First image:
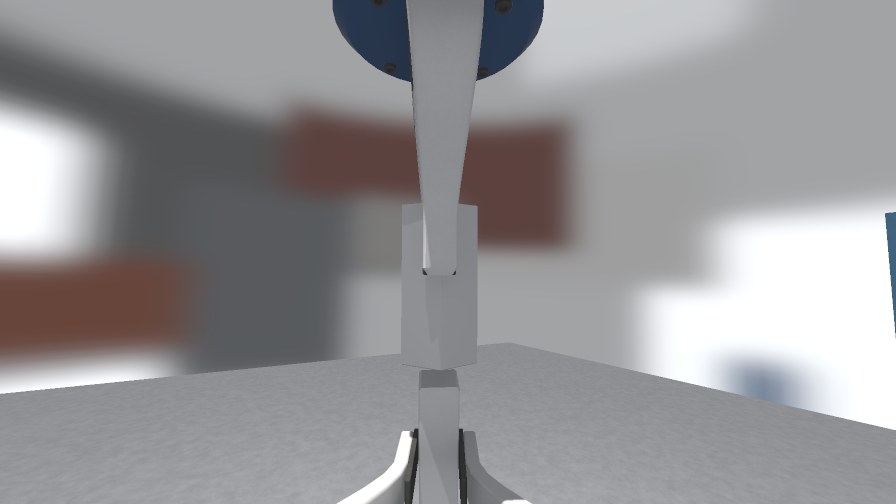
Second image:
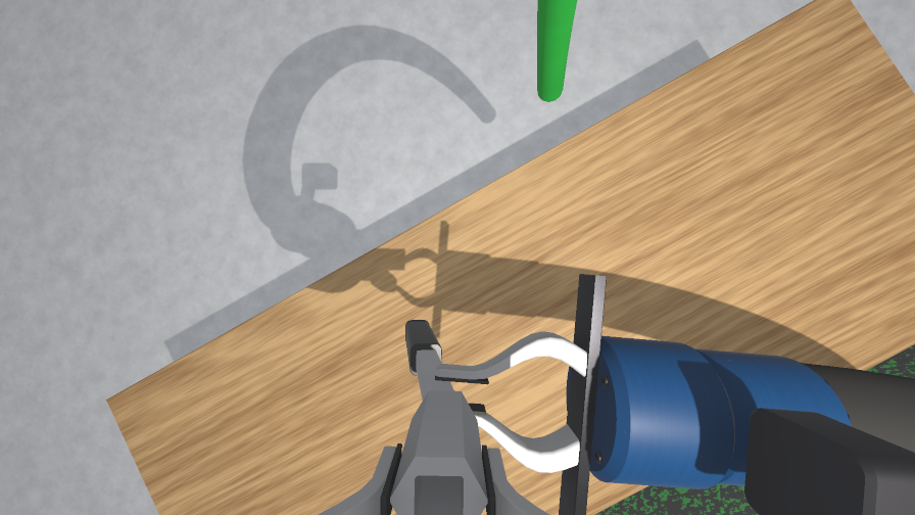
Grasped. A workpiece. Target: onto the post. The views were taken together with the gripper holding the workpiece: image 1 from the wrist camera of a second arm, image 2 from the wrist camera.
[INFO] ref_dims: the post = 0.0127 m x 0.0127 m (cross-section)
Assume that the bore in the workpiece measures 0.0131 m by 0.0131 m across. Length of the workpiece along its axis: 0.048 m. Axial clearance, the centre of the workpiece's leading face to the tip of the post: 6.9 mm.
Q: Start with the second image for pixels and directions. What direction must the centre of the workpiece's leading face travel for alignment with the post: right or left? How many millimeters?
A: right, 0.2 mm
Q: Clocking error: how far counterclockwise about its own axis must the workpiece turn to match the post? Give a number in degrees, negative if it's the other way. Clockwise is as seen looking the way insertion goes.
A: 0.0
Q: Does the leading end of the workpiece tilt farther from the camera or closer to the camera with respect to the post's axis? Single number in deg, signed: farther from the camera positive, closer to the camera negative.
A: 3.6
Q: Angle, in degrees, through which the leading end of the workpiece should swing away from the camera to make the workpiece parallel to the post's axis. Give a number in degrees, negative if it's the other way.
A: -3.6
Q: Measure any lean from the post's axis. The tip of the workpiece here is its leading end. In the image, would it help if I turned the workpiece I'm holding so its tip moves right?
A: No
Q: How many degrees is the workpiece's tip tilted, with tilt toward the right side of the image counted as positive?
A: 9.4°
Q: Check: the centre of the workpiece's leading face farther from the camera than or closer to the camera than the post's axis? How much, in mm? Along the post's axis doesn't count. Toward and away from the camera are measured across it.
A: 0.0 mm
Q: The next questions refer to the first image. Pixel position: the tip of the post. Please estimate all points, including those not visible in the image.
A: [438, 378]
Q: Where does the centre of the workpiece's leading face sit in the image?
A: [438, 357]
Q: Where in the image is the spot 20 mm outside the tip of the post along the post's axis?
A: [438, 318]
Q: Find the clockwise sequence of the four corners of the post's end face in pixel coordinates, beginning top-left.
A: [421, 370], [454, 369], [457, 386], [421, 387]
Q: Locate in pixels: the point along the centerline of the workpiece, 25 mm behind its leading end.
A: [438, 279]
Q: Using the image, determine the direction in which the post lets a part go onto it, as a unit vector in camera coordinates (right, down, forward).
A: [-0.01, 0.99, 0.15]
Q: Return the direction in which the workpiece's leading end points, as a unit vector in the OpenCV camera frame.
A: [-0.01, 1.00, -0.03]
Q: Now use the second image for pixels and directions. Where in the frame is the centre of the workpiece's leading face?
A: [444, 419]
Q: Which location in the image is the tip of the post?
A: [442, 411]
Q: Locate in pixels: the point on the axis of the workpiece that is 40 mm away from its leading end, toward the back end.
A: [440, 481]
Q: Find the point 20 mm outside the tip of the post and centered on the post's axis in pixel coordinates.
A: [450, 435]
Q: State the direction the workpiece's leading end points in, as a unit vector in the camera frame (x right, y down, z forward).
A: [-0.01, 0.01, 1.00]
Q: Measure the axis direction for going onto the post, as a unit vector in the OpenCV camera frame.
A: [-0.18, 0.00, 0.98]
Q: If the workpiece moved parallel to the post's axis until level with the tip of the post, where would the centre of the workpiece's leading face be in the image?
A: [442, 411]
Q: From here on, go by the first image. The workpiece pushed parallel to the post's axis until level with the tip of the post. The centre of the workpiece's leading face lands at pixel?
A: [438, 377]
